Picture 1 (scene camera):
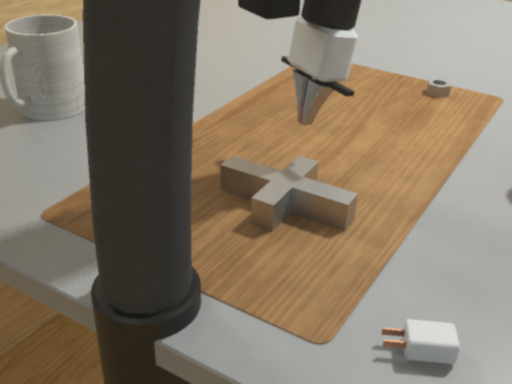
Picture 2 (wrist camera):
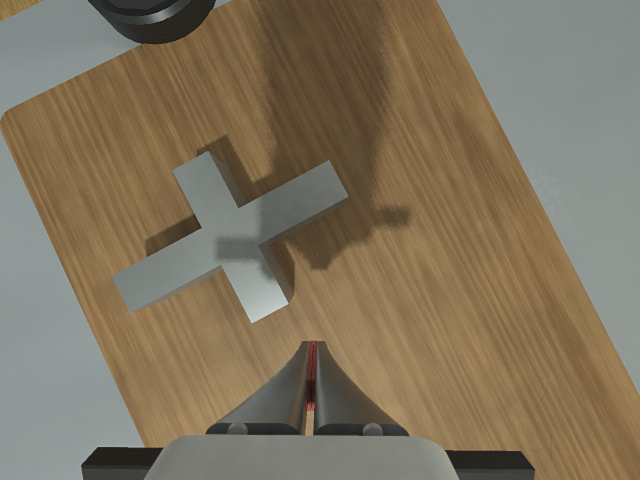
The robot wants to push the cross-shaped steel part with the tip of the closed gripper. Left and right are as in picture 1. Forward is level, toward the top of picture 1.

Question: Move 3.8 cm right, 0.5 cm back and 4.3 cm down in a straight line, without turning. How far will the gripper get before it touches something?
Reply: All the way
